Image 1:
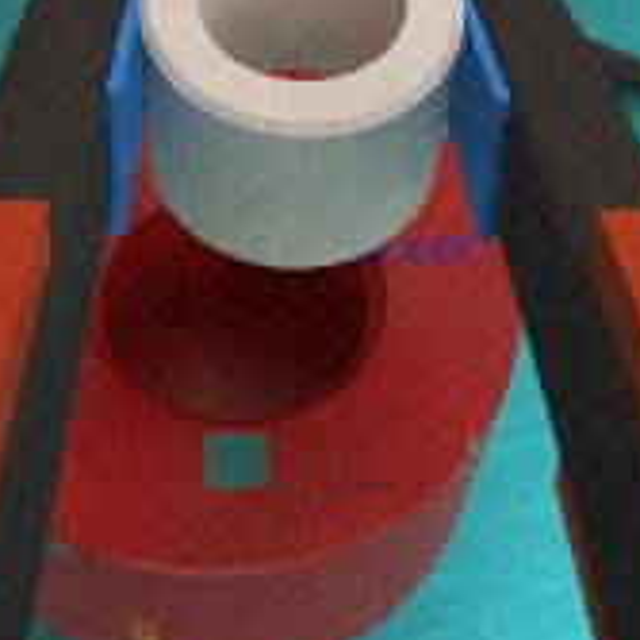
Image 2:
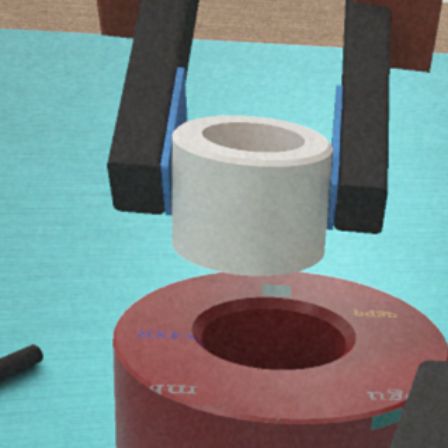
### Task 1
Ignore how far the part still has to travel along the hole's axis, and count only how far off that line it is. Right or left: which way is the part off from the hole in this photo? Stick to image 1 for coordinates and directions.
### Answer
It's off to the right.

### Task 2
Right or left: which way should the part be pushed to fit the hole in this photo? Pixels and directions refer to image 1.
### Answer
It should be pushed to the left.

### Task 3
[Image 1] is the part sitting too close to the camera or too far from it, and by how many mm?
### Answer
too far from the camera, 5.1 mm
